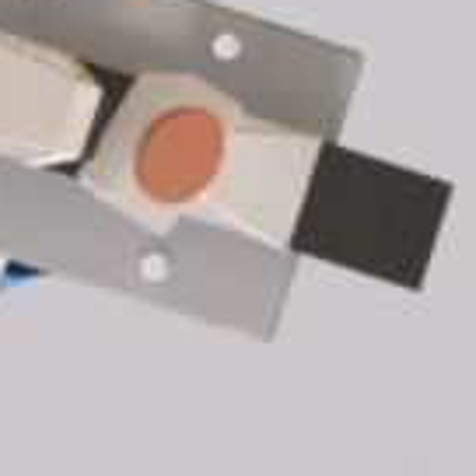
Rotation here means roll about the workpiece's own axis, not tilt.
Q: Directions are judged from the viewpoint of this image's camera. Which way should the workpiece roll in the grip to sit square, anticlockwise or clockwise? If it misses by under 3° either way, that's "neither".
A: Anticlockwise
